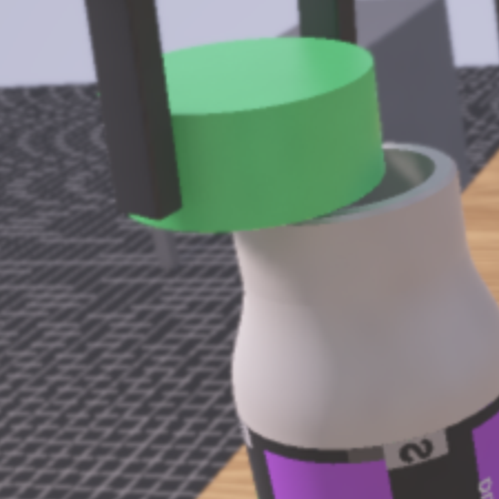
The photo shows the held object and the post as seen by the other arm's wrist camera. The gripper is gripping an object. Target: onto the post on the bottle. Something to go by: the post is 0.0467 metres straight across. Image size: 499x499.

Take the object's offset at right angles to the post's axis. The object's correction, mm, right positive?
17.1 mm

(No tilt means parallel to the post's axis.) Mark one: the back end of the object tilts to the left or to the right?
right

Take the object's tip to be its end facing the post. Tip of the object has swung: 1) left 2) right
1

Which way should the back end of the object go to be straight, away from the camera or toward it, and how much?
Away from the camera, 2 degrees.

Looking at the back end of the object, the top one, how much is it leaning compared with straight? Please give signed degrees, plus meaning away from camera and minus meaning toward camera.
-2°

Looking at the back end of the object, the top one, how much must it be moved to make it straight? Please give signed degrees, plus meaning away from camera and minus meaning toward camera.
+2°
